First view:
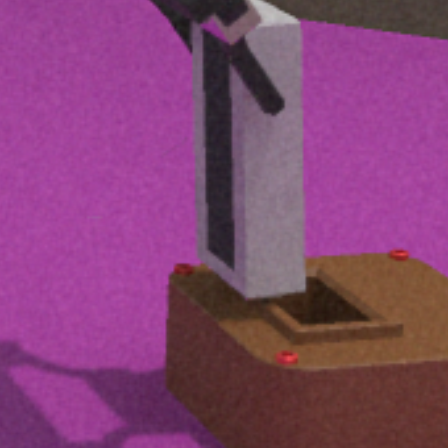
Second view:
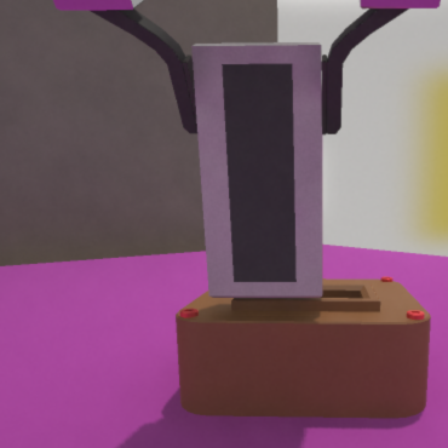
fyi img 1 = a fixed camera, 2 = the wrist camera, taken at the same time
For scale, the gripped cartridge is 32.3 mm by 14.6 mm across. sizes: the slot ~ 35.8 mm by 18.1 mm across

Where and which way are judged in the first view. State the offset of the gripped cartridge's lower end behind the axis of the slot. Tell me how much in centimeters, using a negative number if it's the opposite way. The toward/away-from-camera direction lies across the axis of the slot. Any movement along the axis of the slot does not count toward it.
+0.59
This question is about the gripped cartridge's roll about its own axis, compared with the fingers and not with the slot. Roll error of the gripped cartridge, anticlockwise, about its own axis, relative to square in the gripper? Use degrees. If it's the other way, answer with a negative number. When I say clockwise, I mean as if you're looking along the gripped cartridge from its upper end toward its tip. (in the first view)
0
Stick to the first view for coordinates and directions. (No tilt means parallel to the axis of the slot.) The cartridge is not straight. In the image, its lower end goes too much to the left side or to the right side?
right
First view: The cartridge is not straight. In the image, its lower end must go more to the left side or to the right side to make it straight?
left
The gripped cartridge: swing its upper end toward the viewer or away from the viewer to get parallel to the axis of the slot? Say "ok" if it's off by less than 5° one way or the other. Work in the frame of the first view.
ok
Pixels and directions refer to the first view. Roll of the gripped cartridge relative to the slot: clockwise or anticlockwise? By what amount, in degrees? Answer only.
0°
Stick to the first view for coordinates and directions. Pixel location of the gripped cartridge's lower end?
[249, 276]
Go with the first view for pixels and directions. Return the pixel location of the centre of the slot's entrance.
[310, 295]
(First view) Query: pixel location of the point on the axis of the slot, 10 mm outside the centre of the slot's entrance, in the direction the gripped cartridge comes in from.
[312, 255]
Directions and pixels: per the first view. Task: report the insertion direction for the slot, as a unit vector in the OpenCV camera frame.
[-0.02, 0.98, 0.18]
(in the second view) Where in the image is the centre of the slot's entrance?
[307, 290]
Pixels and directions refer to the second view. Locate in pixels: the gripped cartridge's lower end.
[269, 292]
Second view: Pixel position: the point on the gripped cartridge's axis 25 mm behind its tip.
[266, 208]
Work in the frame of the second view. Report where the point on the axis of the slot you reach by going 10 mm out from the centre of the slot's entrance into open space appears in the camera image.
[307, 260]
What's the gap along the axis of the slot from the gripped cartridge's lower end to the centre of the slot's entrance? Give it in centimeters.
0.18 cm
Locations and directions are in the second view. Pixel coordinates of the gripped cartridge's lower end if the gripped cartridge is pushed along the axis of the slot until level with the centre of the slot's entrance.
[269, 297]
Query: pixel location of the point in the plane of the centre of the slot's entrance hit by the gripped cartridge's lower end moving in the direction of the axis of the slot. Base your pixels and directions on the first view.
[249, 283]
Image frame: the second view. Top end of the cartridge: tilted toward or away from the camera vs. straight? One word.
toward
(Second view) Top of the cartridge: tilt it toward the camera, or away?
Away
